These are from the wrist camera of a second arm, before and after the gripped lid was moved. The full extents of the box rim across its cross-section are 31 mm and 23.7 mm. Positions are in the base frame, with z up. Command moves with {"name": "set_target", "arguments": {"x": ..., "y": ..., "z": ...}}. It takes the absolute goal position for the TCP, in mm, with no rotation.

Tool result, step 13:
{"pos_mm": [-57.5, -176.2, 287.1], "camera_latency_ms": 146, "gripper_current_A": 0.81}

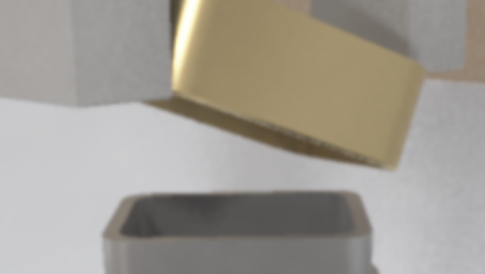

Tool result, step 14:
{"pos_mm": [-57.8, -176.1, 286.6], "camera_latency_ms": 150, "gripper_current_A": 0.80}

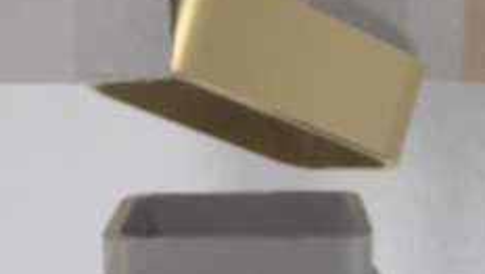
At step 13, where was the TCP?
[-57.5, -176.2, 287.1]
